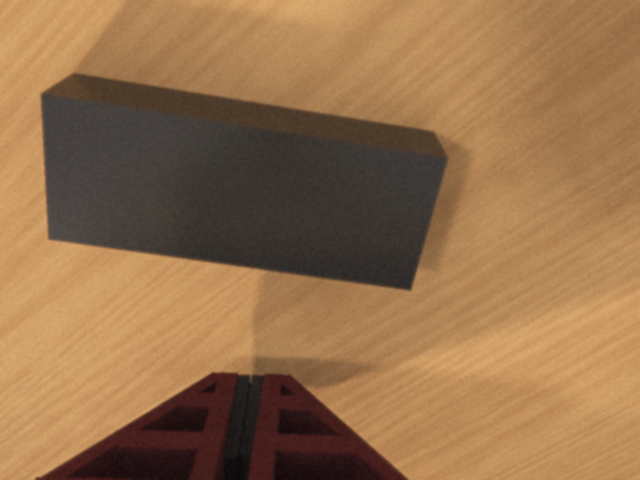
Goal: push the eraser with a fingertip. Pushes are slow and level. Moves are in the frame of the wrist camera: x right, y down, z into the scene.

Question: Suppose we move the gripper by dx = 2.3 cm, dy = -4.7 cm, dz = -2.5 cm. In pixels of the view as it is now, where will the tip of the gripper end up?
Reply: (385, 148)

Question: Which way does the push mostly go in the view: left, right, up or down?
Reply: up

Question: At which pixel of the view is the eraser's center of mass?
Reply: (245, 184)

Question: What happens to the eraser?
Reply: It slides, and turns counterclockwise by about 50° (seen from above).
